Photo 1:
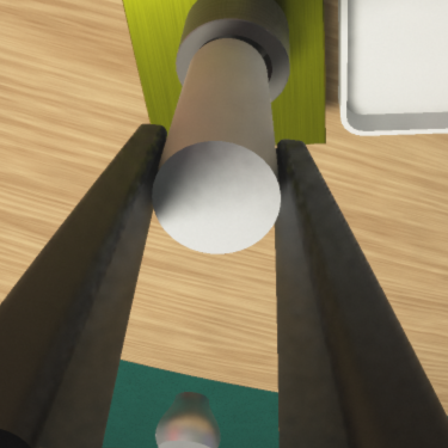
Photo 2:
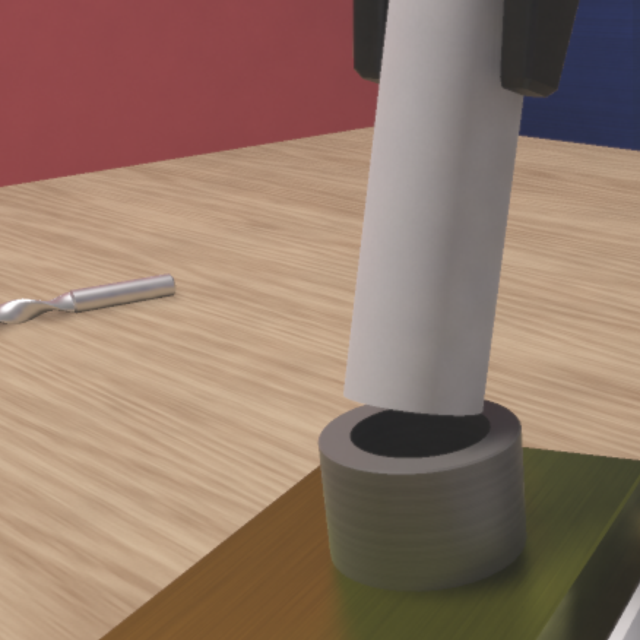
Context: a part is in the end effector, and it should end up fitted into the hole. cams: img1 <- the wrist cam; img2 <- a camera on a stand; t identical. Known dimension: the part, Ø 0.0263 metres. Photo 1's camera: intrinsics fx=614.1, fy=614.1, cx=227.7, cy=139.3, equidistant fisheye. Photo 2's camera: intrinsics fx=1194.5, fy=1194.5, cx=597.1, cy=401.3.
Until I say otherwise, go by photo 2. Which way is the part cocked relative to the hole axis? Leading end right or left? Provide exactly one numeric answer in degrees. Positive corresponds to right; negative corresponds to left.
-11.3

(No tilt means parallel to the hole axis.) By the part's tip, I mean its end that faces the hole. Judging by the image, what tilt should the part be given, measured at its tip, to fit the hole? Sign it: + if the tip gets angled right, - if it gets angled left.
11.3°

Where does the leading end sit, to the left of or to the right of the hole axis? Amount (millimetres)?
1 mm left

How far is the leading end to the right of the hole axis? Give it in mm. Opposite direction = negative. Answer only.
-1

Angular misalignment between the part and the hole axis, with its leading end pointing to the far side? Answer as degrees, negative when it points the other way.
-13.5

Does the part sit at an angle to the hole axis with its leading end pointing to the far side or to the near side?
near side
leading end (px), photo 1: [227, 76]
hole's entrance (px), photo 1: [232, 68]
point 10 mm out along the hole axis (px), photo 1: [230, 86]
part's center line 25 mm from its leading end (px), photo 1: [225, 102]
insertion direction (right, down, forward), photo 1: [0.07, -0.65, 0.76]
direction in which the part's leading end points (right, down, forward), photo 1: [0.03, -0.39, 0.92]
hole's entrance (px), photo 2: [420, 429]
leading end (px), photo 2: [413, 402]
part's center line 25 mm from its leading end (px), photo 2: [429, 271]
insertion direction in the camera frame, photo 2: [0.02, 0.93, 0.37]
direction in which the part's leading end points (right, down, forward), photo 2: [-0.14, 0.98, 0.11]
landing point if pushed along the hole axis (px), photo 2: [415, 428]
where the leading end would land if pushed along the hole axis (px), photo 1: [228, 68]
